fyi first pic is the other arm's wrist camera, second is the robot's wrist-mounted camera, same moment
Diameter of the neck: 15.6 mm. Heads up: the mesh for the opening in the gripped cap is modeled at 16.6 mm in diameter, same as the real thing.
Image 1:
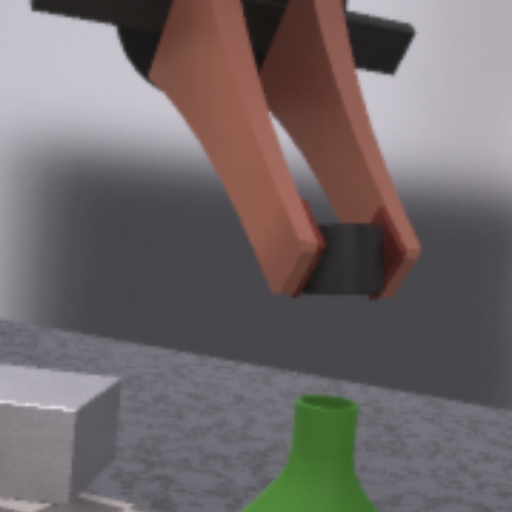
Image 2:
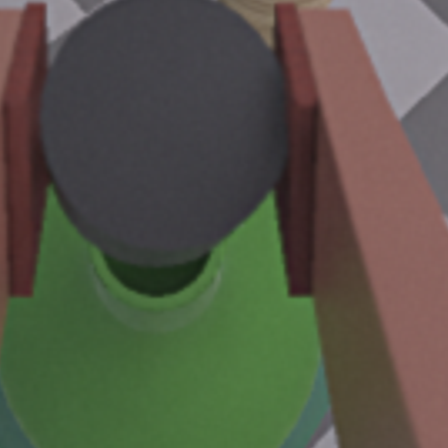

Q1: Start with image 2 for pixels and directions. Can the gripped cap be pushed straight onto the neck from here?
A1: Not yet. Tilt the gripped cap's rear end 3.4° left and 7.5° toward the top of the picture, pivoting on its leading end. Shift the gripped cap 1 mm toward the bottom of the picture. Then slide it straight on.
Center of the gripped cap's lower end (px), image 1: (341, 293)
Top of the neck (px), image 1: (327, 401)
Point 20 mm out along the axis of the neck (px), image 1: (336, 321)
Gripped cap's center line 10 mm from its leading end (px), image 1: (341, 252)
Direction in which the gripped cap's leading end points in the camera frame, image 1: [0.01, 1.00, 0.00]
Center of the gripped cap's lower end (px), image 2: (155, 146)
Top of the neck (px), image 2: (156, 233)
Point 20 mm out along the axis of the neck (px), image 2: (156, 182)
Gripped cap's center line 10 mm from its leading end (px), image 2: (161, 126)
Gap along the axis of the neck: 27 mm
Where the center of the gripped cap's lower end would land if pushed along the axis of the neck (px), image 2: (156, 221)
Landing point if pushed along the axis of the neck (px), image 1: (330, 403)
